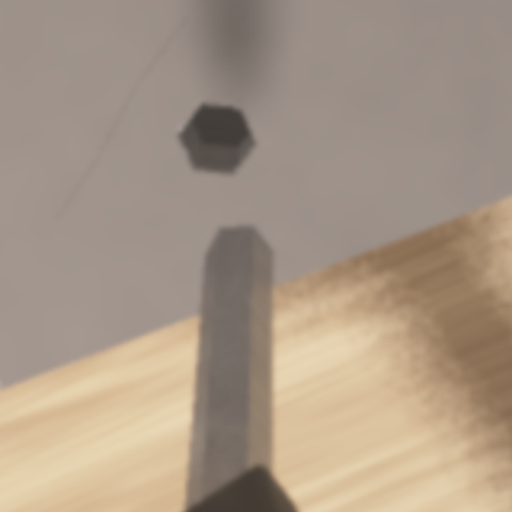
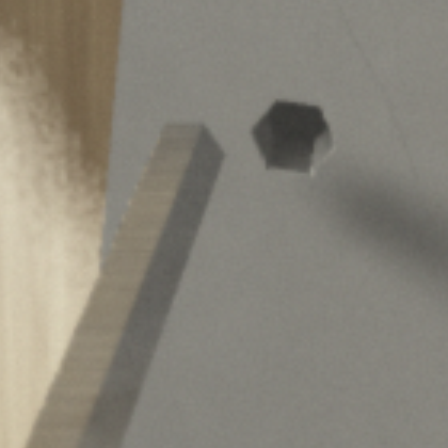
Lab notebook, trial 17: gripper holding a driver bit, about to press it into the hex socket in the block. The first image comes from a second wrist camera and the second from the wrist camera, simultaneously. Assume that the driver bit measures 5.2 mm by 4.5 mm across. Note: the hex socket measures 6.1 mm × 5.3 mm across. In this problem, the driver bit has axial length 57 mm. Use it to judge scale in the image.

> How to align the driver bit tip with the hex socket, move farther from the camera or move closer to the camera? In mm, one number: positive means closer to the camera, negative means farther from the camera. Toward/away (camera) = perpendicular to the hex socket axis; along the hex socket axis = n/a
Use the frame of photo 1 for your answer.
+6.0
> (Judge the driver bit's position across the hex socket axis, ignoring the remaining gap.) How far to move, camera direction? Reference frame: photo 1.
6.0 mm toward the camera.
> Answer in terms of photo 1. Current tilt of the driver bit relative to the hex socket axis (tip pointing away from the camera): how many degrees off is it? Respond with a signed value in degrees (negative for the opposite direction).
-1
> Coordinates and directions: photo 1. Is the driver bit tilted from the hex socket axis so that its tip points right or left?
left
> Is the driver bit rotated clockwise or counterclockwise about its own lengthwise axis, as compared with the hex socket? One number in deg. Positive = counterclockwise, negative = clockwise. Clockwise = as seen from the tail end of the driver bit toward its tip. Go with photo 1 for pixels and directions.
+11
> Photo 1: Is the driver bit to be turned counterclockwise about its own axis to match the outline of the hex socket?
no
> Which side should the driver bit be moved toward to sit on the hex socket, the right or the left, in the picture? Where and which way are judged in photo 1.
left
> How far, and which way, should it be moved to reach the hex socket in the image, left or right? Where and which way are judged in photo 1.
3.7 mm left
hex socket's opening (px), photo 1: (217, 138)
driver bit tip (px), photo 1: (239, 252)
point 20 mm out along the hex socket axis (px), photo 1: (191, 232)
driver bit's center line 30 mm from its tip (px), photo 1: (230, 450)
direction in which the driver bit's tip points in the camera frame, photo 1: [0.07, -0.52, 0.85]
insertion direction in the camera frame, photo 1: [0.13, -0.48, 0.87]
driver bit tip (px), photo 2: (188, 151)
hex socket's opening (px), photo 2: (294, 138)
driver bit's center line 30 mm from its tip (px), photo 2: (100, 376)
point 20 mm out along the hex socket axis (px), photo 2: (274, 260)
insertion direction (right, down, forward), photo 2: [0.00, -0.57, 0.82]
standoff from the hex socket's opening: 6.8 mm
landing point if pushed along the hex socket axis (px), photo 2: (198, 114)
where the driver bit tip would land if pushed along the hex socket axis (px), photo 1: (245, 220)
